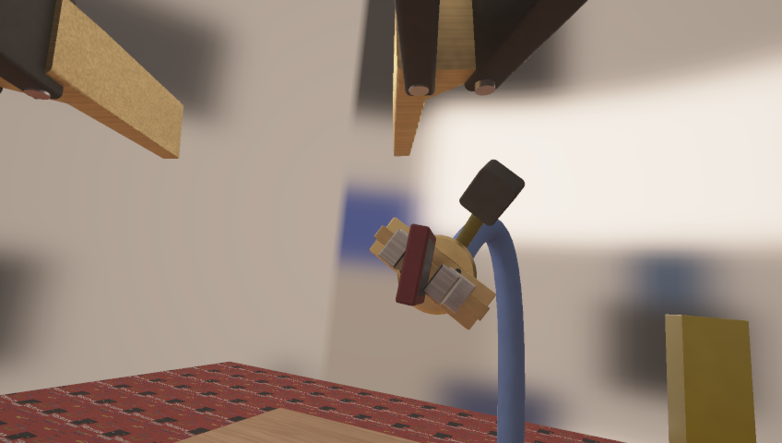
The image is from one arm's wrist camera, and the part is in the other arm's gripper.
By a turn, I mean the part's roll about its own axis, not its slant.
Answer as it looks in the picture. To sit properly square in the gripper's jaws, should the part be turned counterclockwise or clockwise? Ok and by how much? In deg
26.5° clockwise

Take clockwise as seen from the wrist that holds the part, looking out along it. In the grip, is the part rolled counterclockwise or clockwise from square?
clockwise

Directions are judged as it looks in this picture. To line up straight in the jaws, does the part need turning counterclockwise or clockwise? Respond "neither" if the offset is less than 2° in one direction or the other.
clockwise

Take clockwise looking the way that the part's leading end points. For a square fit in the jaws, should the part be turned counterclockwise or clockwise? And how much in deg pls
26.5° counterclockwise
